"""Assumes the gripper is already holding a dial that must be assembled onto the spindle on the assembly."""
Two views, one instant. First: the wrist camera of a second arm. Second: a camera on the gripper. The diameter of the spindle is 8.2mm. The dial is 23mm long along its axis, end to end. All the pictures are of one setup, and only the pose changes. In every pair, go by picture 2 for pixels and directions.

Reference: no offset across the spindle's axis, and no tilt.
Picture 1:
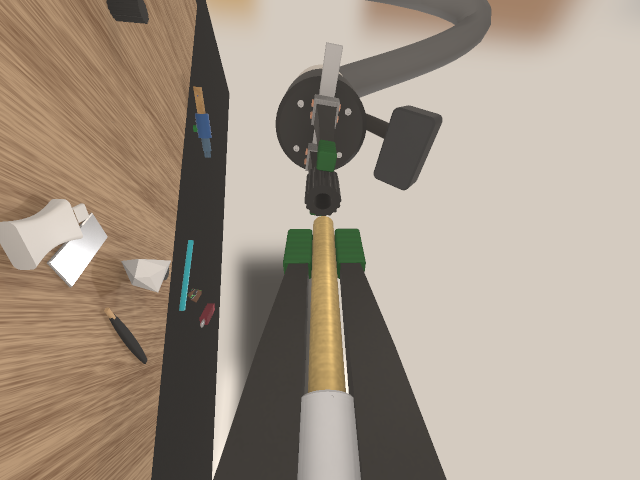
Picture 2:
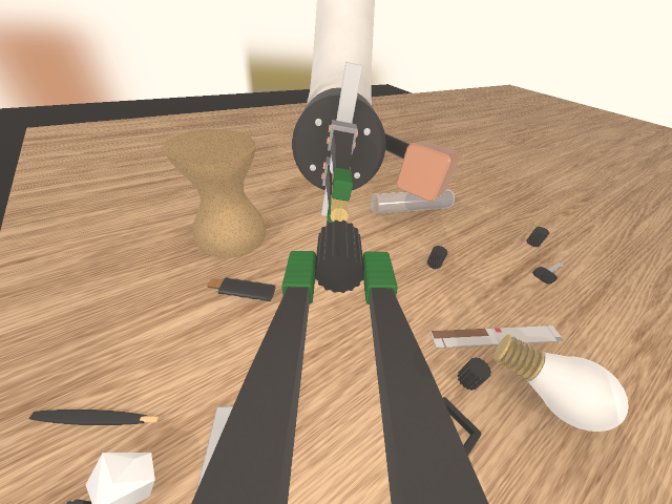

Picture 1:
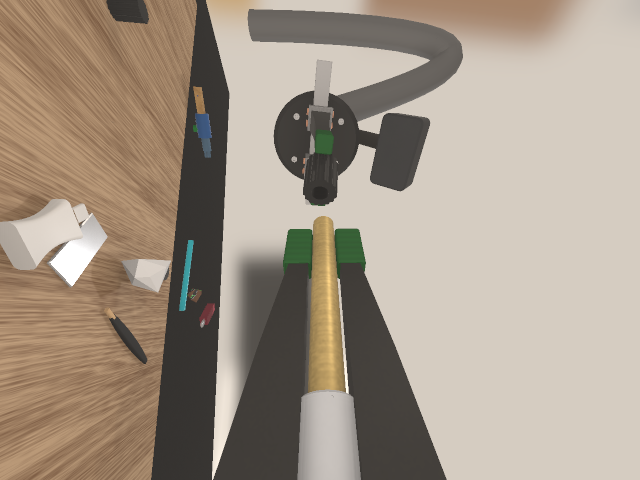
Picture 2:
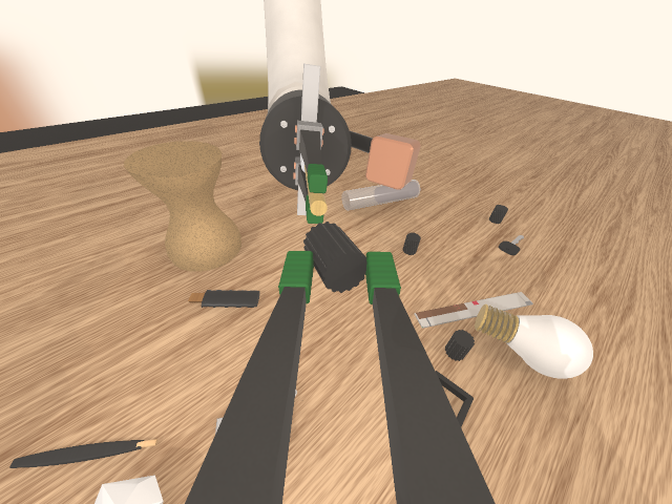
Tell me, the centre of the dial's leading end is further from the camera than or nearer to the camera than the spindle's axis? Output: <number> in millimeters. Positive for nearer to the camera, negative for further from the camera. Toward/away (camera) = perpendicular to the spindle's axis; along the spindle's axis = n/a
-1
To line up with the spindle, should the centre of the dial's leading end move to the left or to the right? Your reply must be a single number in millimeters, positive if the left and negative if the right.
-1

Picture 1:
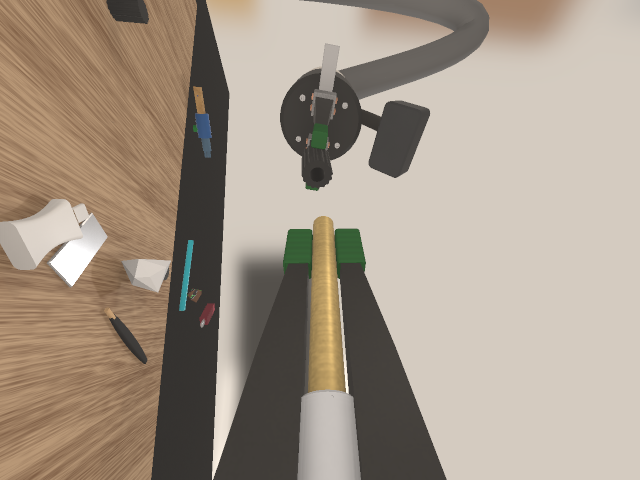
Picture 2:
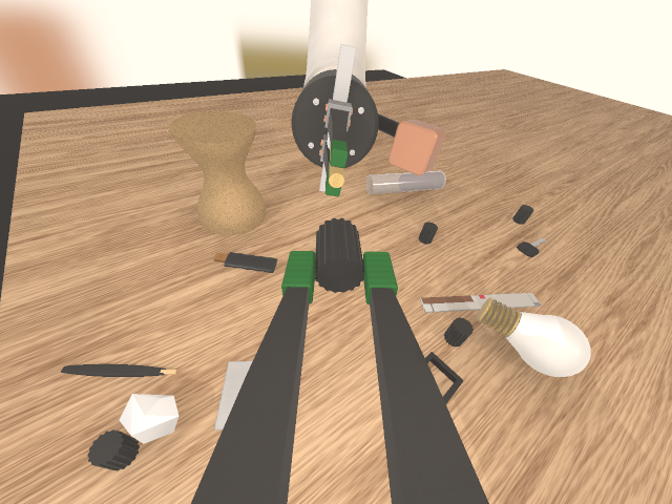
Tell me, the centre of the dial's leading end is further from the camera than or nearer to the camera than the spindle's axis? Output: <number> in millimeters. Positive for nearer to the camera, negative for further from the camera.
-3
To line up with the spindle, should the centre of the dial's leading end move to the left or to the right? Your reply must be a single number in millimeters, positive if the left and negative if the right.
0
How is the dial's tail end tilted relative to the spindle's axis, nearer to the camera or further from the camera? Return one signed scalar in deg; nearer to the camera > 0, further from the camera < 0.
-4
